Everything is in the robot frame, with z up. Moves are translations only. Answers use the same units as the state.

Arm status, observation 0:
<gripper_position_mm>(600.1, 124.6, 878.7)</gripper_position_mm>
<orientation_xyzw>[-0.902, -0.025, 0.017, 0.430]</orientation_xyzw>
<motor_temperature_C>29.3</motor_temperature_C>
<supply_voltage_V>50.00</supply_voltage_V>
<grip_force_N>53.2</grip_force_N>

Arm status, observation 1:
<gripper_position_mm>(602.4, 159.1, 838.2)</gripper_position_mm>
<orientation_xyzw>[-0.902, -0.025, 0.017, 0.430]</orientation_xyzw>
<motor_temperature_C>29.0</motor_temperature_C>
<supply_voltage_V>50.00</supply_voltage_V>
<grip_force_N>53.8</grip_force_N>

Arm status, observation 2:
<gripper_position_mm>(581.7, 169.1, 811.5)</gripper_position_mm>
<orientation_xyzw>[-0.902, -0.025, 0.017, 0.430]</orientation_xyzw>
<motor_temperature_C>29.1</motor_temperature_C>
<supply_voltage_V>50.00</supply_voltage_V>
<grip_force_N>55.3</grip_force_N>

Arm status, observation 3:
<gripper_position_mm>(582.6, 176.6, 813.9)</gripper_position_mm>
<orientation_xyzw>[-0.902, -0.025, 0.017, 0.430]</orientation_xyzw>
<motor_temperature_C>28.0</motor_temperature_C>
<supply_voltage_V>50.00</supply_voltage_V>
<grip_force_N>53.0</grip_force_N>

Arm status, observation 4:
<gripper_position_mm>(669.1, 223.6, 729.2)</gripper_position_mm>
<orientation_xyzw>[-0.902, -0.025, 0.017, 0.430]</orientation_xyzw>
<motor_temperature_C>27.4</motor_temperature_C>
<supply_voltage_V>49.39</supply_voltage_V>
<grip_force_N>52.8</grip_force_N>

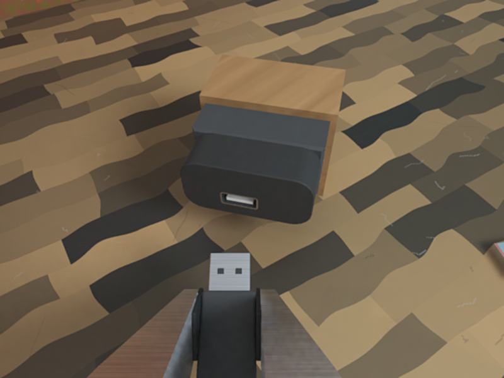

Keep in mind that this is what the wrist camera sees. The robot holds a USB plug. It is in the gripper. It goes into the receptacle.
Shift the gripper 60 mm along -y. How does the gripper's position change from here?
(0.0, -60.0, 0.0)
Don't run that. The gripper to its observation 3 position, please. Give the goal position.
(582.6, 176.6, 813.9)
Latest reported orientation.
[-0.902, -0.025, 0.017, 0.430]
